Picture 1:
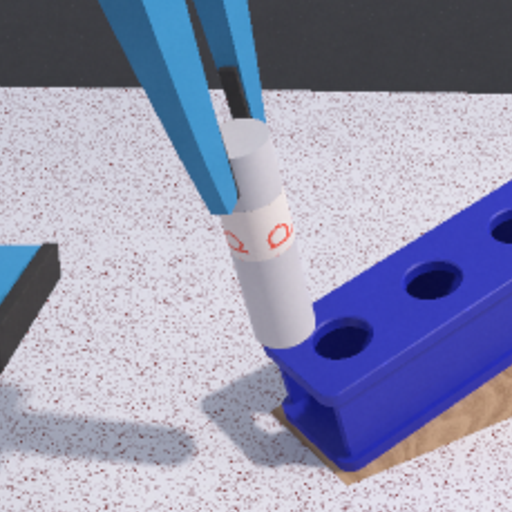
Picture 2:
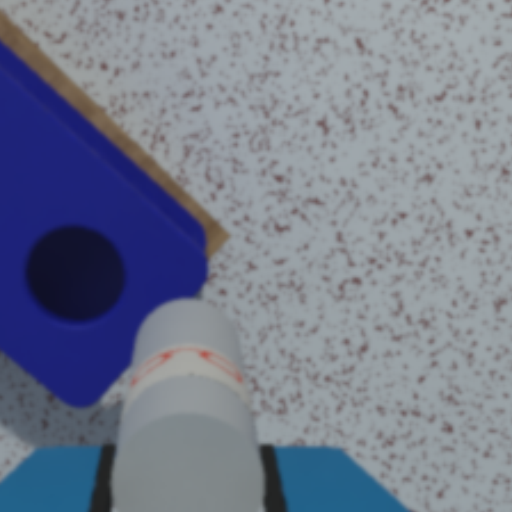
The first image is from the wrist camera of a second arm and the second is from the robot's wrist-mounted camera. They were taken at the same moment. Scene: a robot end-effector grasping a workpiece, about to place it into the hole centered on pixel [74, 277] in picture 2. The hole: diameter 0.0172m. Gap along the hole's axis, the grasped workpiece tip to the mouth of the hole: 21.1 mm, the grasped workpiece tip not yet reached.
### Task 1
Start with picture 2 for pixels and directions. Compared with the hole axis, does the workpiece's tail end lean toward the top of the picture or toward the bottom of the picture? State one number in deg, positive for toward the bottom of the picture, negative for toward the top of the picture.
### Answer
-1.6
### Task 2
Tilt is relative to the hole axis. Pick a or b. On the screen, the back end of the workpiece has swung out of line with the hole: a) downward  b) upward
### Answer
b
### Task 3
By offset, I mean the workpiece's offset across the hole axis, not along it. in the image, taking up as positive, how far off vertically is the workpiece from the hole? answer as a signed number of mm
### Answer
-6.7 mm
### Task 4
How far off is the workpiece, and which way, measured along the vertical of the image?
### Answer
6.7 mm toward the bottom
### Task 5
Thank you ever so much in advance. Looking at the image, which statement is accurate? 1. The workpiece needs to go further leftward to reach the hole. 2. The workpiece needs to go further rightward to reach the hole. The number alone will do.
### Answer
1
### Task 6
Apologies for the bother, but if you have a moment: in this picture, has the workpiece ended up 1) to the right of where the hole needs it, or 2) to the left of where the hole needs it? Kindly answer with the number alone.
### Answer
1
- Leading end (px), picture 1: [285, 329]
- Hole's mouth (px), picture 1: [341, 336]
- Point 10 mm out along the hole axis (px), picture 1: [334, 310]
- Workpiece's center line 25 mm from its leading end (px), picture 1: [265, 255]
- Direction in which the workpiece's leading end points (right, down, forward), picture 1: [0.16, 0.75, 0.64]
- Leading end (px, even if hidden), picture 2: [187, 349]
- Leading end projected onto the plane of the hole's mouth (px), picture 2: [187, 316]
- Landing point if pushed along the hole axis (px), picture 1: [302, 386]
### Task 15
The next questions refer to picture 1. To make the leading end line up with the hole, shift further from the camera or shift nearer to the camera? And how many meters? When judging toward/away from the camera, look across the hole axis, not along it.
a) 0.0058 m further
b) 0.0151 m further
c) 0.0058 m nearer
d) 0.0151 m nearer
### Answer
b
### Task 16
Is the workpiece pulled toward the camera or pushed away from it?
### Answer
pulled
